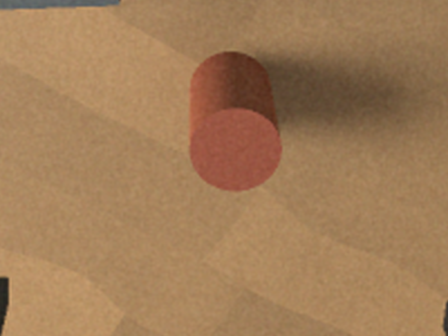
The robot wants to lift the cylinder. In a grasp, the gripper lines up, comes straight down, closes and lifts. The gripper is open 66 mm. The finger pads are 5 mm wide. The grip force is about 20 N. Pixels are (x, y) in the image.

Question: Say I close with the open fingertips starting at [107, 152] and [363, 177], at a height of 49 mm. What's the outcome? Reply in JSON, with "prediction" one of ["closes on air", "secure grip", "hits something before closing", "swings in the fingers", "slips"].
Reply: {"prediction": "closes on air"}
